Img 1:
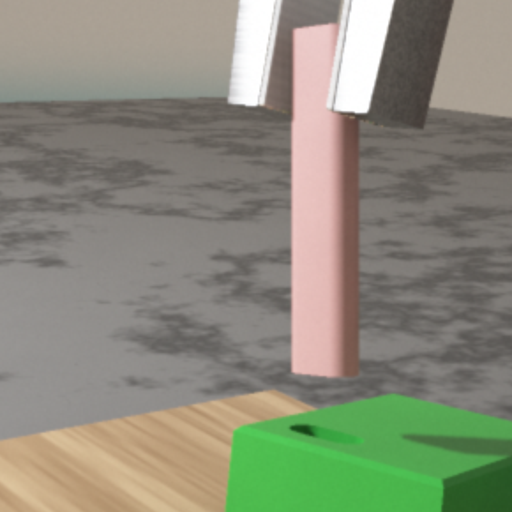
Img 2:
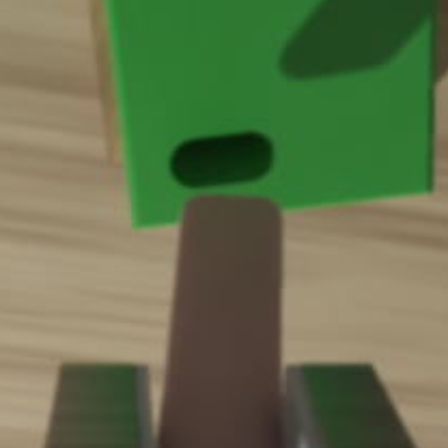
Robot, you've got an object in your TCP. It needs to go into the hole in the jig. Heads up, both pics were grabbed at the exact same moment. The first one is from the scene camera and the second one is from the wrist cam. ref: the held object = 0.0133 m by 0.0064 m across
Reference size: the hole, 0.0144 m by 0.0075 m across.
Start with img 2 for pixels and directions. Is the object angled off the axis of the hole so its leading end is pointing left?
no
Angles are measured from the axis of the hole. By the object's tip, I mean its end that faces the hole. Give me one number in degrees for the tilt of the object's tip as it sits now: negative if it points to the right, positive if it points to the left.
-7.1°
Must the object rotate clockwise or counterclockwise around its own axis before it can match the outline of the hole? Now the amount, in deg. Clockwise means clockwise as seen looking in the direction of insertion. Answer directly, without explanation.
counterclockwise, 7.6°
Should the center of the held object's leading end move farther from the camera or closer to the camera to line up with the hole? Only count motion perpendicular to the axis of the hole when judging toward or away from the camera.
closer
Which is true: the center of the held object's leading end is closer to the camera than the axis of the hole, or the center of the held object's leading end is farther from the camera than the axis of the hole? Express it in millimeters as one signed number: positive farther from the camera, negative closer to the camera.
2.4
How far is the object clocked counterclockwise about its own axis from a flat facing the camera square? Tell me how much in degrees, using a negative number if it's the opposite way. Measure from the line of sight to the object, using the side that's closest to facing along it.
-1.1
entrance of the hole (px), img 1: (326, 434)
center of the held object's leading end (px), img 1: (325, 373)
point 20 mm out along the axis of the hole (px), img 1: (338, 321)
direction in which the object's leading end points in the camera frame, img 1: [0.00, 1.00, -0.01]
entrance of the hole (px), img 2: (222, 160)
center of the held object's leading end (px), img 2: (231, 216)
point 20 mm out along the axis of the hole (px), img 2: (237, 235)
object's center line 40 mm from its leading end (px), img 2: (221, 402)
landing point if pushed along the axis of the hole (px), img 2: (223, 176)
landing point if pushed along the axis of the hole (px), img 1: (318, 435)
